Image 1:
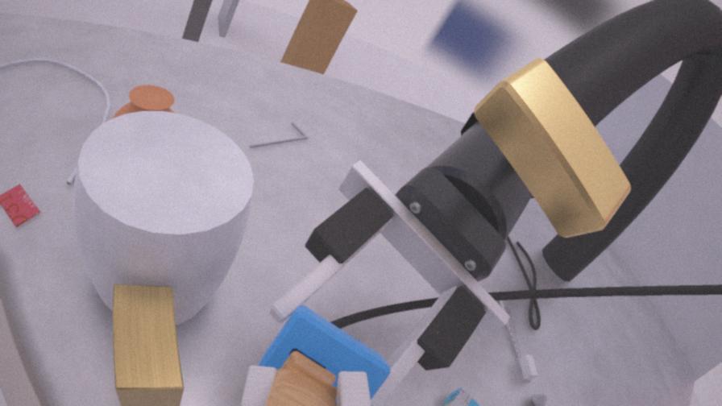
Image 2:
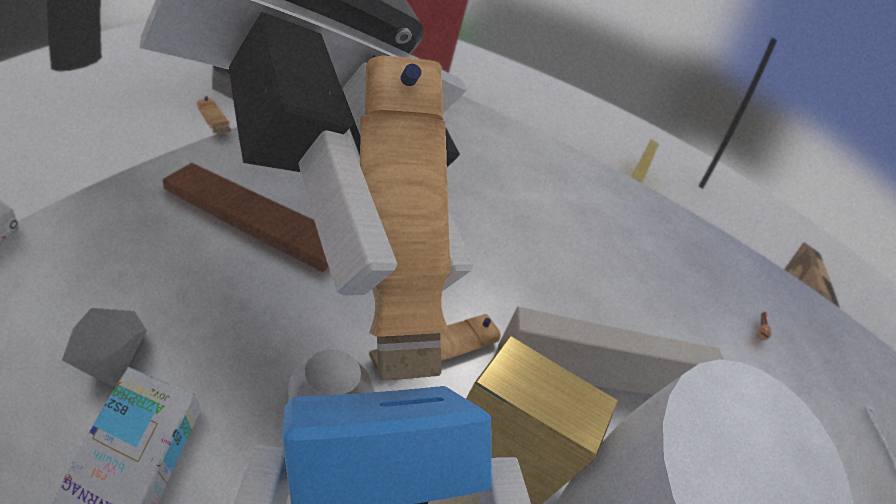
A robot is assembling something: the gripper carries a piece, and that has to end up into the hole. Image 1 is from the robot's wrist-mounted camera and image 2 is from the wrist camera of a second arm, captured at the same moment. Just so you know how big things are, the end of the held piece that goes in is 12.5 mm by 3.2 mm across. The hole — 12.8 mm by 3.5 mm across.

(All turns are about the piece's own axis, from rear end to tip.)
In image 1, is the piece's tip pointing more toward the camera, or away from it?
away
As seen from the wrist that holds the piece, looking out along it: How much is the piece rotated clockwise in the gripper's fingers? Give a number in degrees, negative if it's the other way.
31
